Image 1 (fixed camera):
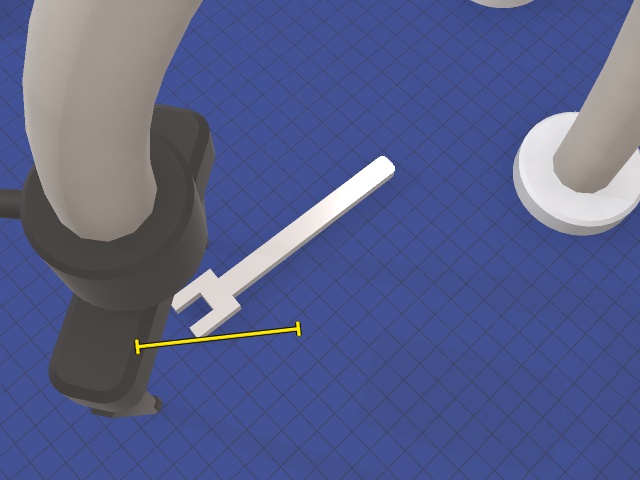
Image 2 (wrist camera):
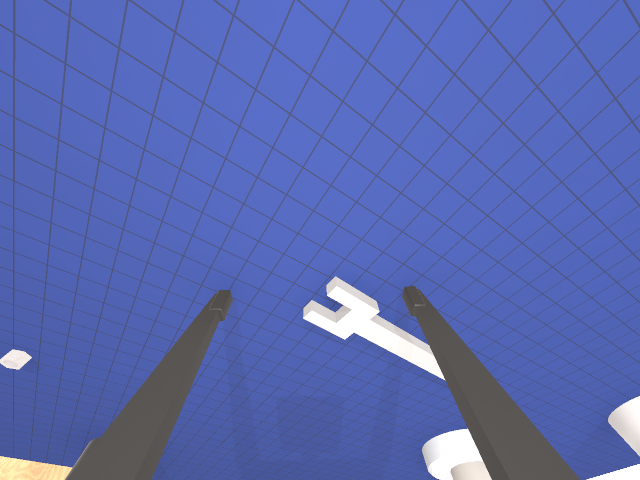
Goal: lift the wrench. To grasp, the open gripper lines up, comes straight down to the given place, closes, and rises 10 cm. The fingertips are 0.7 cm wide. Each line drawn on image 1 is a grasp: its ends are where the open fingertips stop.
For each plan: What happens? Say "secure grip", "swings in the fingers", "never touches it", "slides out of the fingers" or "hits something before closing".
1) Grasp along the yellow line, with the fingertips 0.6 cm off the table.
slides out of the fingers
